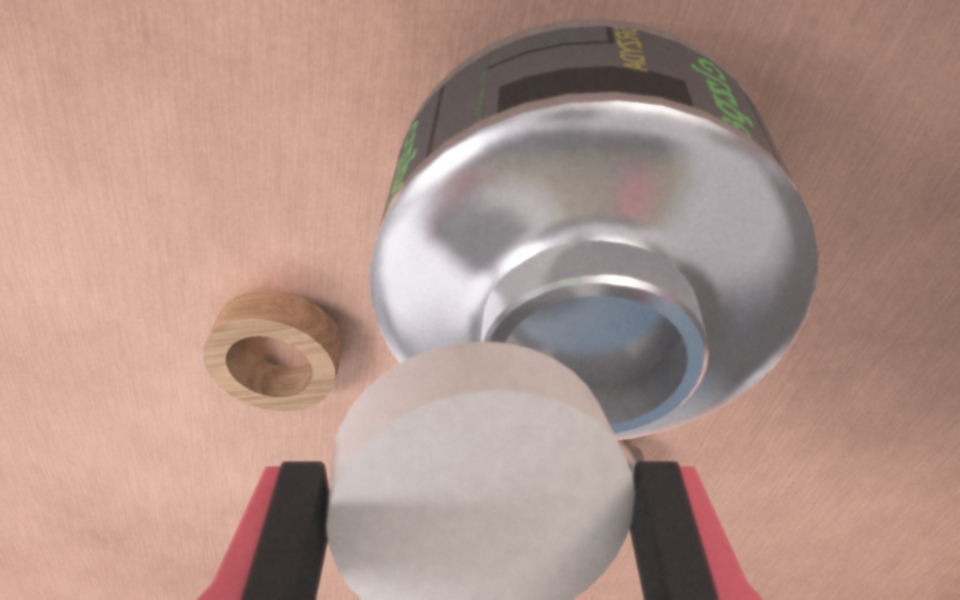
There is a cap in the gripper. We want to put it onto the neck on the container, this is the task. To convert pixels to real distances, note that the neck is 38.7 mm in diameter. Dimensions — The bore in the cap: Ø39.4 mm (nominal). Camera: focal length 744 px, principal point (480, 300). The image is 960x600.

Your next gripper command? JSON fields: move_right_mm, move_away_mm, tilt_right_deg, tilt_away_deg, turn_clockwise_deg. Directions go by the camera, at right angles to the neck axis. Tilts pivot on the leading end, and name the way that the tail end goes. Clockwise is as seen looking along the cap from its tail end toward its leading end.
{"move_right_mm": 19.8, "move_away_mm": -4.4, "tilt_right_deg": -11, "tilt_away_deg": 15, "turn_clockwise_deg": 0}
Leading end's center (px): (472, 463)
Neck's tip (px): (592, 366)
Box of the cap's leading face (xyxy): [331, 341, 607, 567]
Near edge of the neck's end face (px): (598, 282)
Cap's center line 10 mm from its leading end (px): (481, 505)
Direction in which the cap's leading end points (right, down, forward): [-0.13, -0.43, 0.90]
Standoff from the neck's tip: 0.0172 m
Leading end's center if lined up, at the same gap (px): (599, 447)
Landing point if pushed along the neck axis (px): (478, 383)
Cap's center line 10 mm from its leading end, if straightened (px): (468, 517)
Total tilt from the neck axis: 19°
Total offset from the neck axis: 0.0203 m
